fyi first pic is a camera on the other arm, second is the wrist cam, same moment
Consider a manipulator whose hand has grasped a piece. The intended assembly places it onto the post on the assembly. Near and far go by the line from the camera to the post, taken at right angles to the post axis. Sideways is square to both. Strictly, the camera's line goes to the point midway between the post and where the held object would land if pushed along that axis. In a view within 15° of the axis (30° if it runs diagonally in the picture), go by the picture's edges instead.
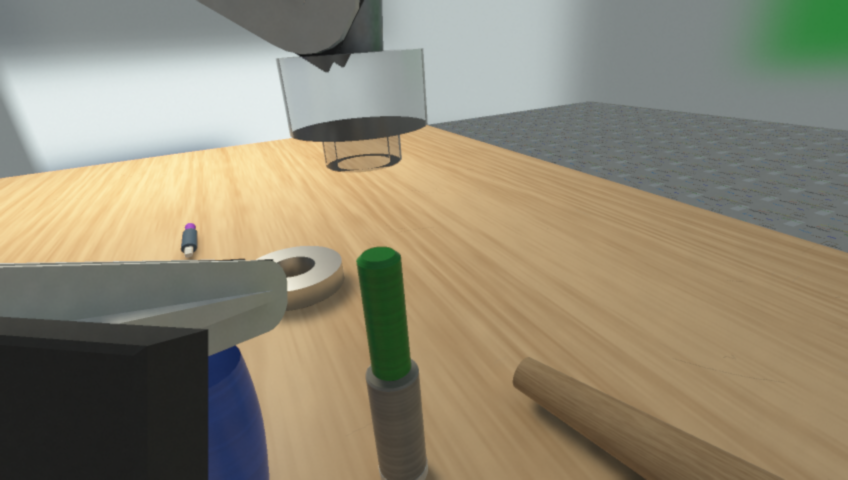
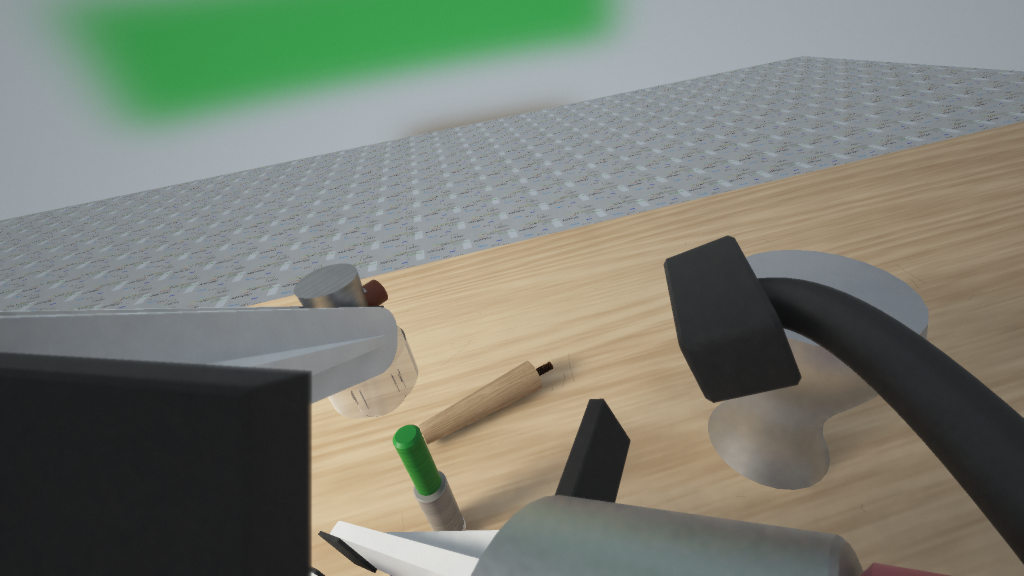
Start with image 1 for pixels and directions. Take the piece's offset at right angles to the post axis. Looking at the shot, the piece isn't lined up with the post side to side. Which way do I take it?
Right
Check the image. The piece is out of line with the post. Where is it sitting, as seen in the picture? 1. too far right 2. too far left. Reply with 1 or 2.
2
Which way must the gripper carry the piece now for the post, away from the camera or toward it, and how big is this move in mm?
Toward the camera, 1 mm.
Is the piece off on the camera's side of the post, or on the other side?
the other side
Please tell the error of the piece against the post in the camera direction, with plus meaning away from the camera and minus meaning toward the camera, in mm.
+1 mm
